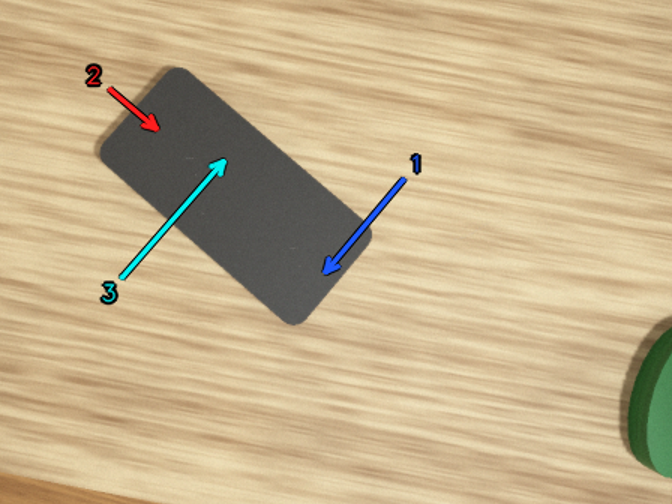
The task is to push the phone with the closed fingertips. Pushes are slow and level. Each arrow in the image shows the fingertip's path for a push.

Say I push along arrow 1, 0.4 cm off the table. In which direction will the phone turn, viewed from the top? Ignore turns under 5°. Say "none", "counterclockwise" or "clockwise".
clockwise
